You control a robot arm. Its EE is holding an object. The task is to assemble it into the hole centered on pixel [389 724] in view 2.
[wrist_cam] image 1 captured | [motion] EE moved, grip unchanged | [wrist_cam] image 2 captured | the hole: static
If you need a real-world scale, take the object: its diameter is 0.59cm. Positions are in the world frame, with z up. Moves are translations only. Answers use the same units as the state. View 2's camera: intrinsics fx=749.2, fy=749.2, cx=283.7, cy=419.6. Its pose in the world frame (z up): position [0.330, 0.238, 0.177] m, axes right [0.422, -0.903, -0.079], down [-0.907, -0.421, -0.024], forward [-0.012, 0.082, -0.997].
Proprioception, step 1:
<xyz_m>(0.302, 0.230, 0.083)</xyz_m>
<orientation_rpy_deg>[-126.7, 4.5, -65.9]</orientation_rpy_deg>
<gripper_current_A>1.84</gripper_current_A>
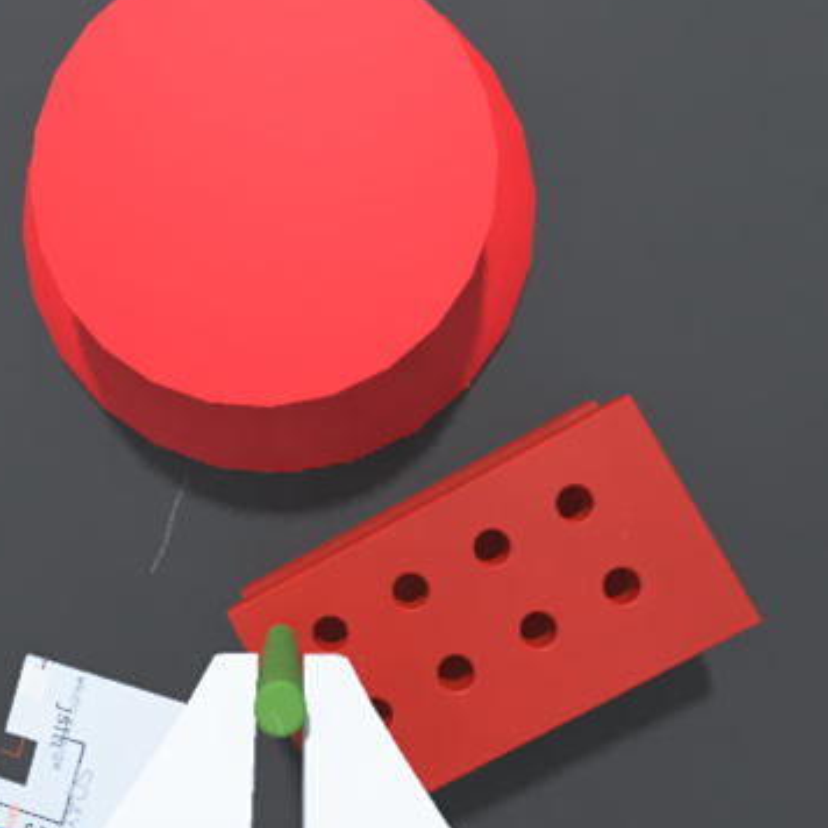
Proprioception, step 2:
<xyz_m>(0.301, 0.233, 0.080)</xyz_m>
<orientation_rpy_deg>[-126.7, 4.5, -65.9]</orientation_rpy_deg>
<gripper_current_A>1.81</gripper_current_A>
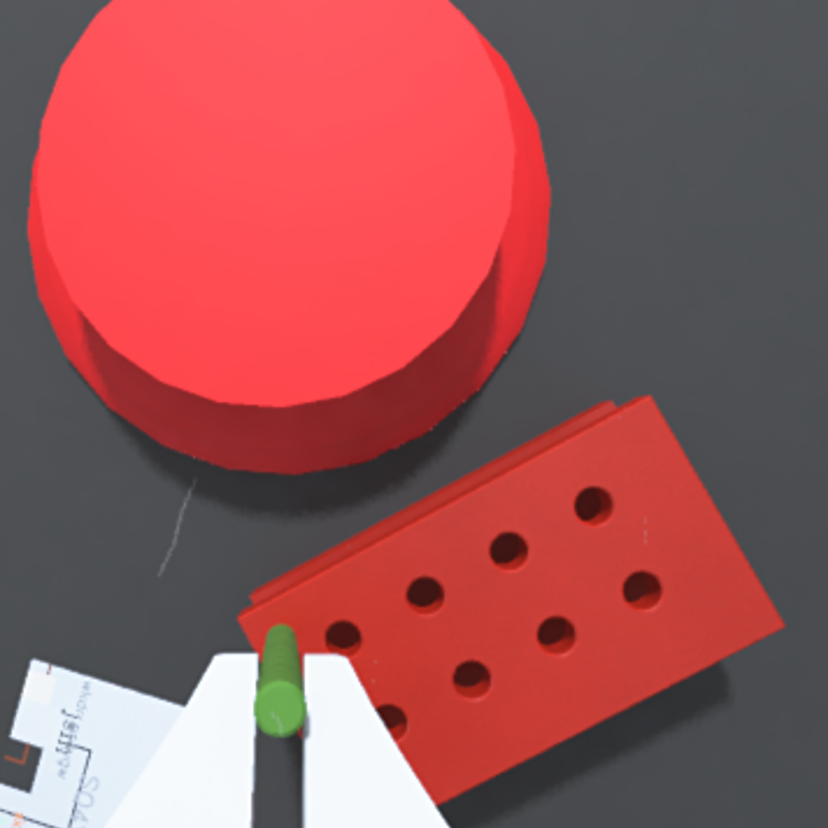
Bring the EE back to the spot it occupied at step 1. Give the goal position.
(0.302, 0.230, 0.083)
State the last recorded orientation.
[-126.7, 4.5, -65.9]
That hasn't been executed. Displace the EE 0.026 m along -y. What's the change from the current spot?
(0.000, -0.026, 0.000)
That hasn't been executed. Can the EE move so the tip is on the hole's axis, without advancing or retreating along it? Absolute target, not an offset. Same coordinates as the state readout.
(0.295, 0.207, 0.080)
